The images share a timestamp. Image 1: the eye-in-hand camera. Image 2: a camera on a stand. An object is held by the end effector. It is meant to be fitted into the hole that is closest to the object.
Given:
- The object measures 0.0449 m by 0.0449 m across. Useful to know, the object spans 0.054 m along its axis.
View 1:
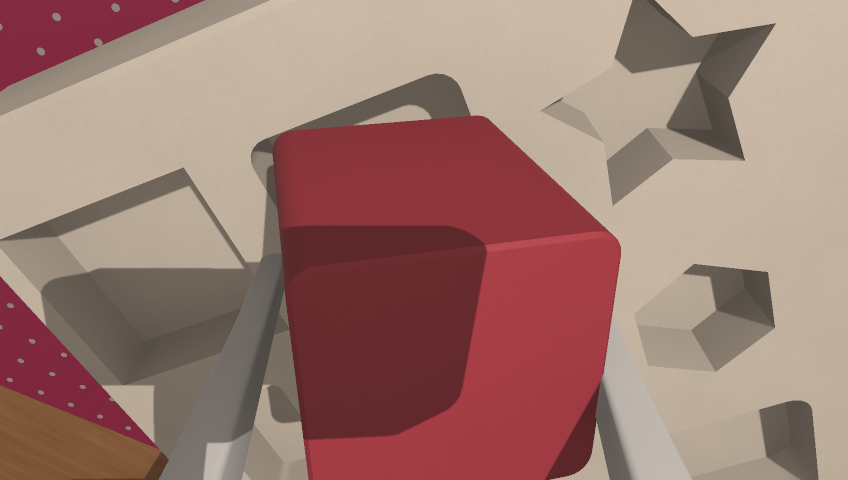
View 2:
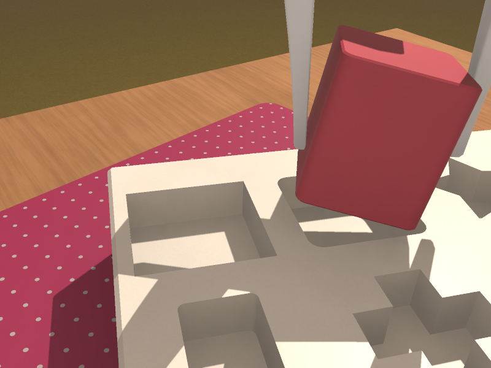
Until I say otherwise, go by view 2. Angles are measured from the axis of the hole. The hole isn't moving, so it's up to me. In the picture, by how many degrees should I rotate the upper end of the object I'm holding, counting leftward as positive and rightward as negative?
10°
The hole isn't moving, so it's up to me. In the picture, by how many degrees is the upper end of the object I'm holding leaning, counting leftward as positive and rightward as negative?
-10°
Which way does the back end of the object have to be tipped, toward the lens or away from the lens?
Toward the lens
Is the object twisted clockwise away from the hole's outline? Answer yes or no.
Yes
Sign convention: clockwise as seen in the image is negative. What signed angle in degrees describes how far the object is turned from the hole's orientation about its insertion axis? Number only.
-21
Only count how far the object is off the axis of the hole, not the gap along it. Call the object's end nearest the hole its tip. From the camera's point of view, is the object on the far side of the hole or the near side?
The near side
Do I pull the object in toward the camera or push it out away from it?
Push it out away from the camera, 0.8 mm.
